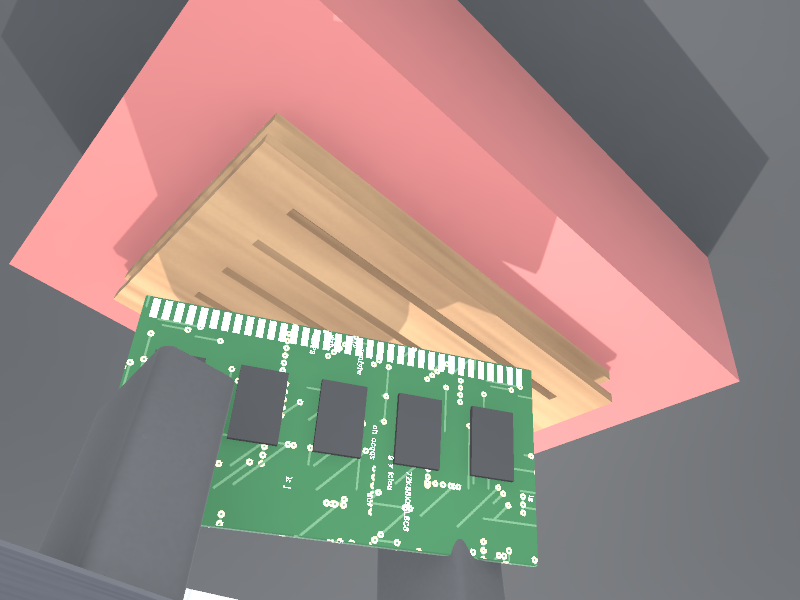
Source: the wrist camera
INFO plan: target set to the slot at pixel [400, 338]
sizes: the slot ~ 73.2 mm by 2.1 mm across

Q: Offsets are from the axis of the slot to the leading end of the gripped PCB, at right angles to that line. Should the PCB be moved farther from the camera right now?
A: Yes
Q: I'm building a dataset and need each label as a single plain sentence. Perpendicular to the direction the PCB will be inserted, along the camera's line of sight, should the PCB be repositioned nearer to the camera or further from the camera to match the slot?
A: It should be repositioned further from the camera.
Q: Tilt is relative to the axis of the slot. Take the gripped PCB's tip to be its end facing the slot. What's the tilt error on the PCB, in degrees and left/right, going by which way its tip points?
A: 4° left
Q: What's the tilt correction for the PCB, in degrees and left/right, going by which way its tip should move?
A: 4° right
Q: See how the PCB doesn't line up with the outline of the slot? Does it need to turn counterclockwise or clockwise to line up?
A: clockwise
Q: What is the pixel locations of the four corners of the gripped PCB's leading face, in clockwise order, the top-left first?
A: [155, 296], [524, 368], [520, 371], [155, 300]
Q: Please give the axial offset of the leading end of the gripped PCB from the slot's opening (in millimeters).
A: 10.7 mm
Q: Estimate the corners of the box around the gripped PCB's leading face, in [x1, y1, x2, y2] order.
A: [155, 296, 524, 371]
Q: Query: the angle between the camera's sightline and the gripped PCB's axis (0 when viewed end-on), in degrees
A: 64 deg
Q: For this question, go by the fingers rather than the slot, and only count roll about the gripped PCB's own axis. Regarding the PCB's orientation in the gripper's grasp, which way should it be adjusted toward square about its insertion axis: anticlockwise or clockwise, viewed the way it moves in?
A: Clockwise
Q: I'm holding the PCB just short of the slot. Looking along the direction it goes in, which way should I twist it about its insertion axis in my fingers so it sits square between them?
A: Clockwise
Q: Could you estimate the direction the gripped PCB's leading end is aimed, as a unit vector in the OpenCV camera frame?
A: [0.07, -0.87, 0.49]
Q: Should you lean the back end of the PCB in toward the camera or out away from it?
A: toward
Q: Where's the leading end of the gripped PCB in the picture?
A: [350, 336]
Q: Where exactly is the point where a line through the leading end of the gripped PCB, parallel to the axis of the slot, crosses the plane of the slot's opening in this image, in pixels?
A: [359, 293]
